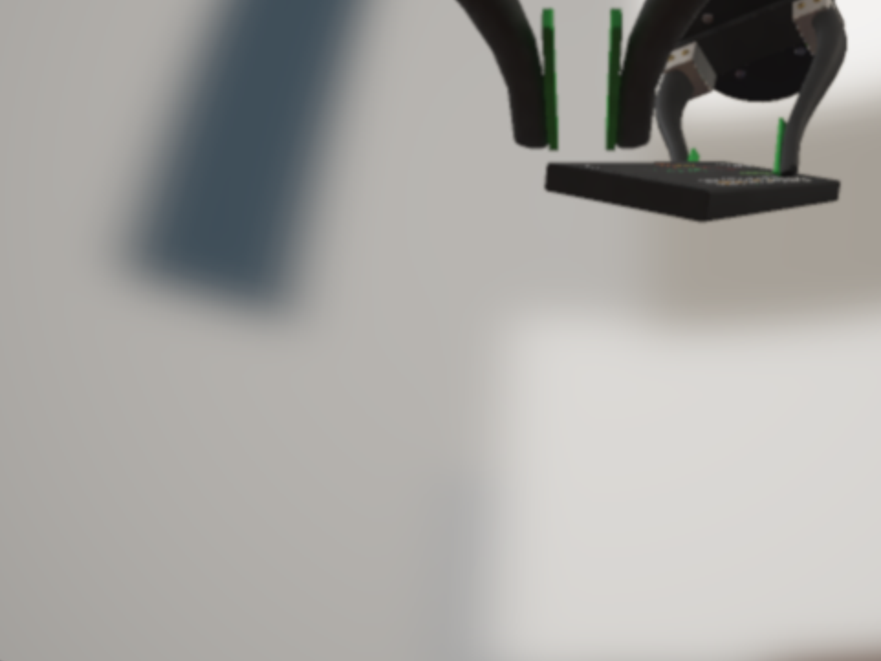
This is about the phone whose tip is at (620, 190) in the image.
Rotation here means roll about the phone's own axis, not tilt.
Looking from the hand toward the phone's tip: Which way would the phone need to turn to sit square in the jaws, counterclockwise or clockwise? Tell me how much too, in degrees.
clockwise, 26°
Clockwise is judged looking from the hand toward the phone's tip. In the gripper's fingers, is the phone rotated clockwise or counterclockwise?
counterclockwise
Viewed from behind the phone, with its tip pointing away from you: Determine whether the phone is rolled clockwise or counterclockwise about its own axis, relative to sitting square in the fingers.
counterclockwise
